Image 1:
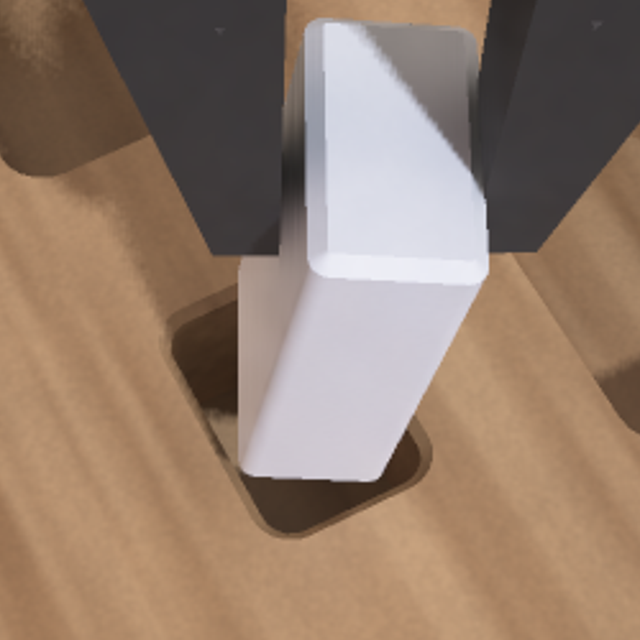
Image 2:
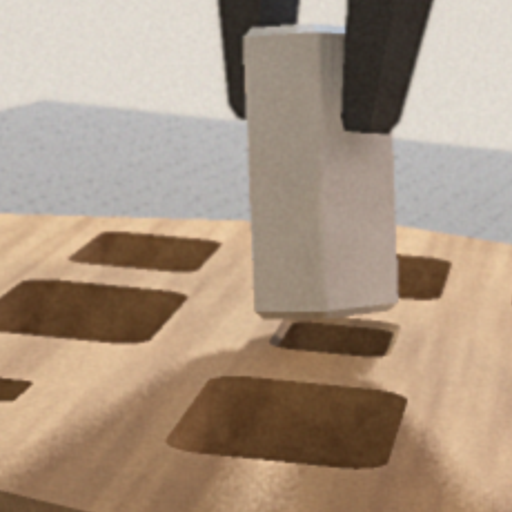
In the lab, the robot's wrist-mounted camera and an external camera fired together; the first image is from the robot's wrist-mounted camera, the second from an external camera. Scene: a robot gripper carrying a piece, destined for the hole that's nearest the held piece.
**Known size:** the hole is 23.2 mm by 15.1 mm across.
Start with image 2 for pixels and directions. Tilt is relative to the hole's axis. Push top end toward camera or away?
toward

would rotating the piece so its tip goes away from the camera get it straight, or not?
yes

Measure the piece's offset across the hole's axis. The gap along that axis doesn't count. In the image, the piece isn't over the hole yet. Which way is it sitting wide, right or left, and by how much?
Left, 1.5 mm

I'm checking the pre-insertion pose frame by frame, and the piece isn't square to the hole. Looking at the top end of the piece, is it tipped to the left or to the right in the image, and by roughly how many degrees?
To the left, about 7°
